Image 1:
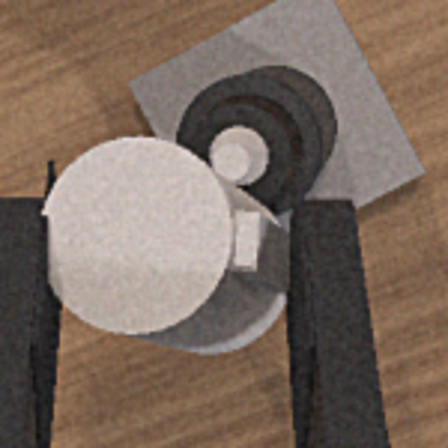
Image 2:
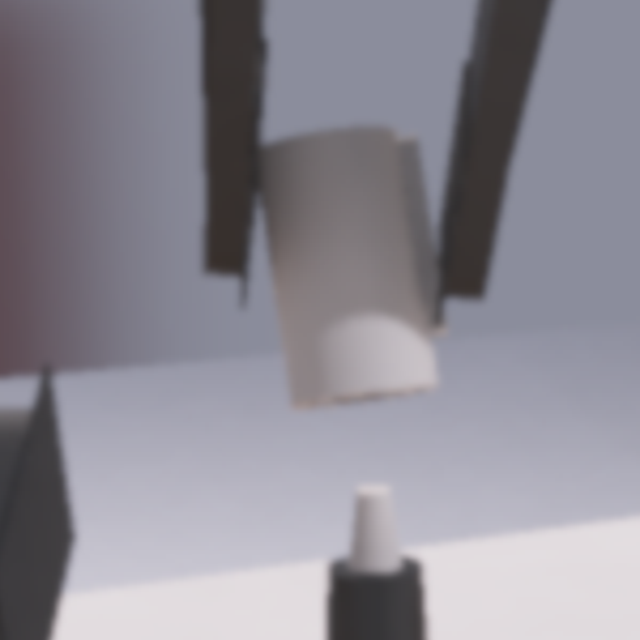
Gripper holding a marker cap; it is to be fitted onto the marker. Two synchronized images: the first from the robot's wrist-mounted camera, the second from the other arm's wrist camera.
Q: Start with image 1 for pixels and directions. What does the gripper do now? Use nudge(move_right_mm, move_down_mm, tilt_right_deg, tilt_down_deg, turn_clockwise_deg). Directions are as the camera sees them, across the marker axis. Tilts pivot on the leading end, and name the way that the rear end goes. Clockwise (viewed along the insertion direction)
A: nudge(1.0, -11.4, 7, 13, 0)
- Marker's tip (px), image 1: (231, 162)
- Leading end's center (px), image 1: (210, 270)
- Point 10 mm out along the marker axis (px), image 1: (223, 168)
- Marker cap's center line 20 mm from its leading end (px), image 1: (168, 250)
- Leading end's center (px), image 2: (365, 398)
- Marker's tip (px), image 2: (373, 489)
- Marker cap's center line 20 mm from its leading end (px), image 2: (341, 245)
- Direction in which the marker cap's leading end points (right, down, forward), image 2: [0.15, 0.99, -0.03]
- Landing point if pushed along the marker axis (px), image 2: (368, 509)
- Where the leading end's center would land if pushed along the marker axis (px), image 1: (222, 254)

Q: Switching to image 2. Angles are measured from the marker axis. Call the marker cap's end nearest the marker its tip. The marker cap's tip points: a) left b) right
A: b

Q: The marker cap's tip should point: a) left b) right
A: a
